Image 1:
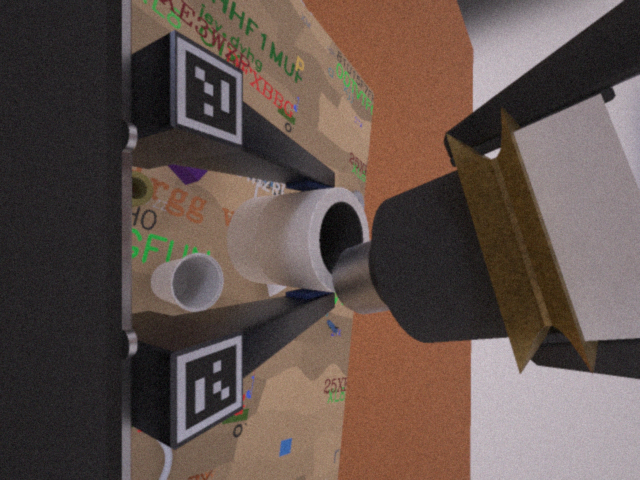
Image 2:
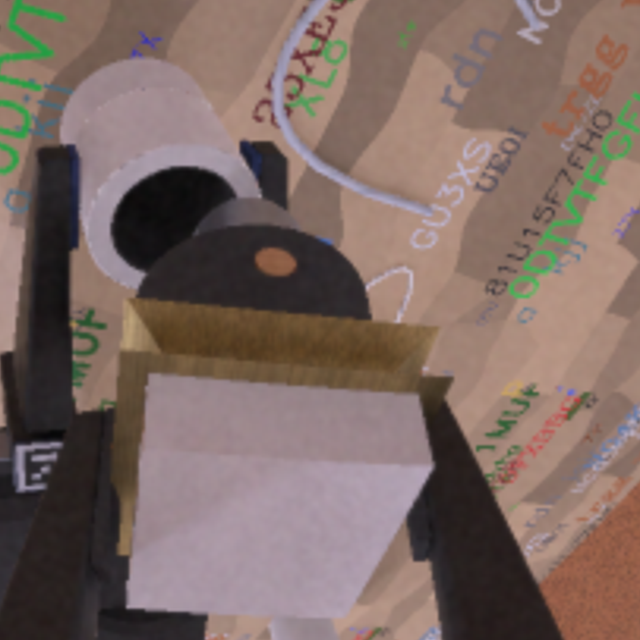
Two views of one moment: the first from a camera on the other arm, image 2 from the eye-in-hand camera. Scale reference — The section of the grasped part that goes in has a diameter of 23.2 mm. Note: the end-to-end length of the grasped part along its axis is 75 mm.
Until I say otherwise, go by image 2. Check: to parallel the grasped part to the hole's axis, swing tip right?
No
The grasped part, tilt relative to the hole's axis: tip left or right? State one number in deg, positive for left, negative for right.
-16
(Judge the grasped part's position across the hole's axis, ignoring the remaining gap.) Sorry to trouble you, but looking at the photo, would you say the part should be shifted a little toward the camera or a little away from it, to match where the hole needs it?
toward
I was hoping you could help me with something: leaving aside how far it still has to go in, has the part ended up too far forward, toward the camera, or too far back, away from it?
back
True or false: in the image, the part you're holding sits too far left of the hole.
False
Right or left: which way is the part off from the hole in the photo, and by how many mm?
Right, 12.4 mm
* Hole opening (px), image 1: [343, 240]
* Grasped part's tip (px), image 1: [351, 281]
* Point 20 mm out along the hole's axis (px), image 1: [394, 240]
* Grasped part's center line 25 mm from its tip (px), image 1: [415, 266]
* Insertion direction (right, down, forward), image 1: [-0.78, 0.00, 0.62]
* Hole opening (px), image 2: [176, 223]
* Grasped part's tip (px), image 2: [247, 234]
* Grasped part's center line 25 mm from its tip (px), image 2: [251, 317]
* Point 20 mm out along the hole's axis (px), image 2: [201, 282]
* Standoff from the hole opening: 4.1 mm
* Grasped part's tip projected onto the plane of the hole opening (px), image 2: [241, 223]
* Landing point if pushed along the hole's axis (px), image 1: [341, 280]
